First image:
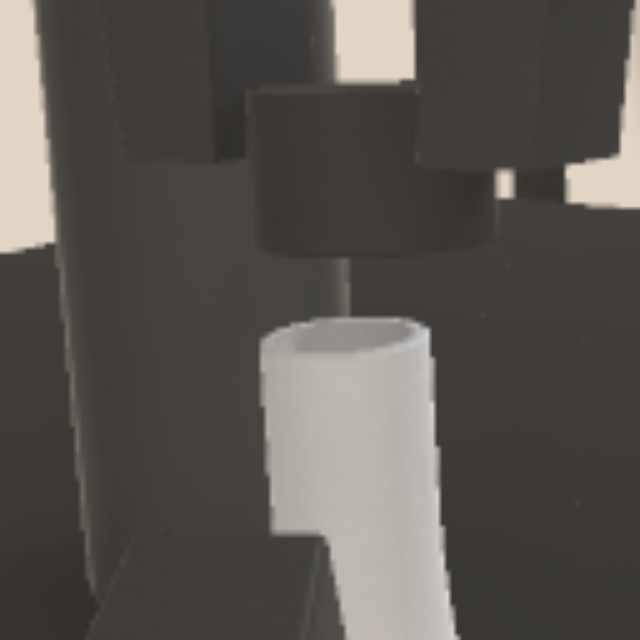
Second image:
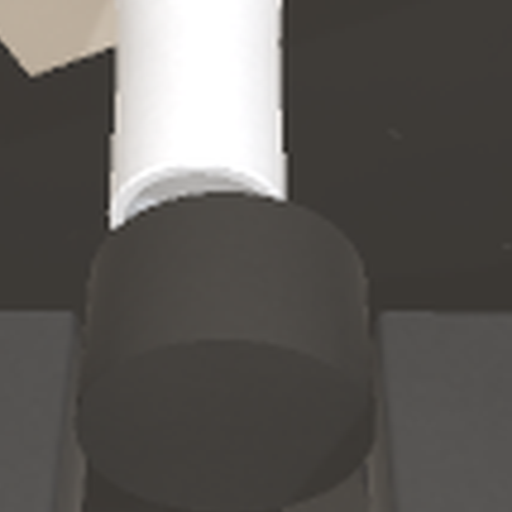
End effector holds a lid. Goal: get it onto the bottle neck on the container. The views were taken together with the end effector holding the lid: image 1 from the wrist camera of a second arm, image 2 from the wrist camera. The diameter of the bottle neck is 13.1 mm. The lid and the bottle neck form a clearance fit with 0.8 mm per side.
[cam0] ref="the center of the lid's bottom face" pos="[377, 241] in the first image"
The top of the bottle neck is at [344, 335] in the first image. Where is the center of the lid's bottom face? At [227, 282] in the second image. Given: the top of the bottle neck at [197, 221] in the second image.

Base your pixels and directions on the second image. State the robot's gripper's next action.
Tilt the lid's back end 3° to the far side, pivoting on its leading end. Move the lid 2.1 mm left and 2.2 mm to the far side. Then guide it straight on.
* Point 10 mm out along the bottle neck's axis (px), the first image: [336, 209]
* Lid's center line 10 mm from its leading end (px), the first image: [372, 113]
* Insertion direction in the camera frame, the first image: [0.03, 0.98, 0.19]
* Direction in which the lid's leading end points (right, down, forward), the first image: [0.03, 0.99, 0.13]
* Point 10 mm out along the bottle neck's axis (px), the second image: [197, 334]
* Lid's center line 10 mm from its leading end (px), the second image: [225, 404]
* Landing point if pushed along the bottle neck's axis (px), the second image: [226, 201]
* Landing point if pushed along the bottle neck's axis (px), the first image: [383, 331]
